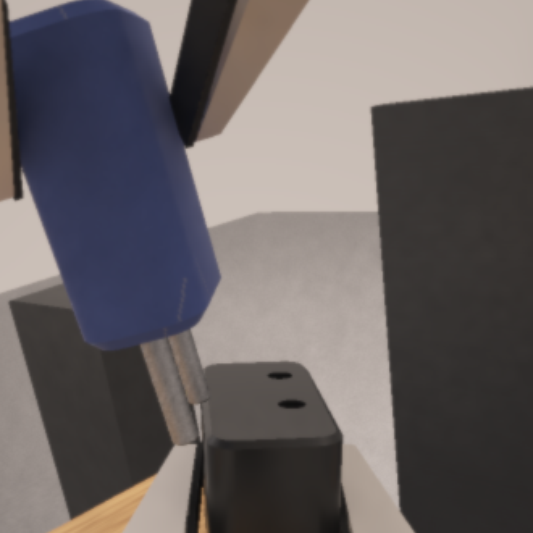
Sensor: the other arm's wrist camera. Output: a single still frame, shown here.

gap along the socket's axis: 0.9 mm
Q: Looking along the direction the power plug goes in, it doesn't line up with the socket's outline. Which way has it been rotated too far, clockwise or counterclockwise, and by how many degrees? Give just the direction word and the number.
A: clockwise 8.8
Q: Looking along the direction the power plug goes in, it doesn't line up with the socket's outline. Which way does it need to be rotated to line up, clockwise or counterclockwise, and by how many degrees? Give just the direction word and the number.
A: counterclockwise 8.8
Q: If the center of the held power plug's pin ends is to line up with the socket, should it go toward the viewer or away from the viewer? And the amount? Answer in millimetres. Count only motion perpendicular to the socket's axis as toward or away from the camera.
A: away, 20.0 mm
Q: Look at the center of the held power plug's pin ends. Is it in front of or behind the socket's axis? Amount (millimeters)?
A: in front, 20.0 mm
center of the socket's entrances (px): (285, 389)
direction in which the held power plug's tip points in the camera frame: [0.26, 0.88, 0.40]
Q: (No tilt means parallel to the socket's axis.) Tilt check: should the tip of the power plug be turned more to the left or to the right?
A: left
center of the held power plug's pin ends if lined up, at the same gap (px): (285, 384)
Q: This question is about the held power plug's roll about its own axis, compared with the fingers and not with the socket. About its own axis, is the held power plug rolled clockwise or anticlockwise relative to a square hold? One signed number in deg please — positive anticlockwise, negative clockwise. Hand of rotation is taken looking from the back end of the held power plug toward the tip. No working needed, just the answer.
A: -28.4
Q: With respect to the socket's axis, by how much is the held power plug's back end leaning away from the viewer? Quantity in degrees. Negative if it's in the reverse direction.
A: -0.9
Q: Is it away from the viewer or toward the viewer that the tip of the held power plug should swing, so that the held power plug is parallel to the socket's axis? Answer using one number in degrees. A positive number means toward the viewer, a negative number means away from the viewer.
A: +0.9
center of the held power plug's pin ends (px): (193, 419)
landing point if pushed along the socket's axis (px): (194, 424)
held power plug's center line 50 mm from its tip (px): (97, 119)
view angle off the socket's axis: 72.5 degrees
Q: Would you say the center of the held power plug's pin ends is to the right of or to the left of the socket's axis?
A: left
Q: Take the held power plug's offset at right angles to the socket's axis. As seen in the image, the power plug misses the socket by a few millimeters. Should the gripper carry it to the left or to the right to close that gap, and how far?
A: To the right, 17.2 mm
